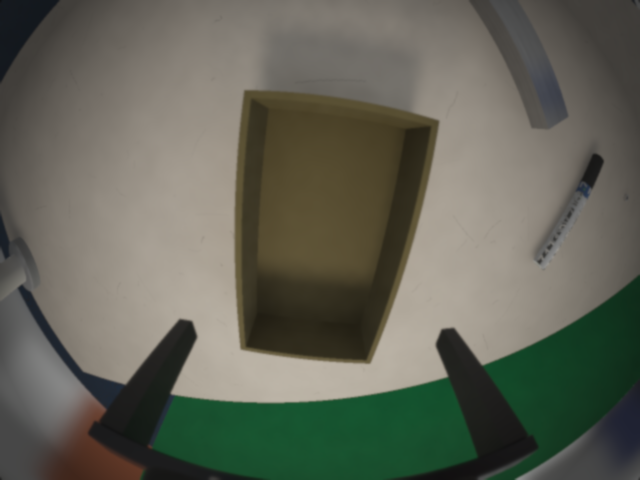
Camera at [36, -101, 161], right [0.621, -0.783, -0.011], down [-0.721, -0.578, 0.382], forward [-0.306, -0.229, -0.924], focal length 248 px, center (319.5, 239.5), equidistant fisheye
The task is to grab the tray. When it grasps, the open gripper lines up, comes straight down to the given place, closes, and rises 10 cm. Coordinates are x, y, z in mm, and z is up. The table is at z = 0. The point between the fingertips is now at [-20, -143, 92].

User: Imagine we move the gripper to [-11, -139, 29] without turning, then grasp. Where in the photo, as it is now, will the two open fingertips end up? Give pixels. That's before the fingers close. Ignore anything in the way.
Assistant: [238, 245] and [405, 251]

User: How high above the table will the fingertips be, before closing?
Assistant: 29 mm

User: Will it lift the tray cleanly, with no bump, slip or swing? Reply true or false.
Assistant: true
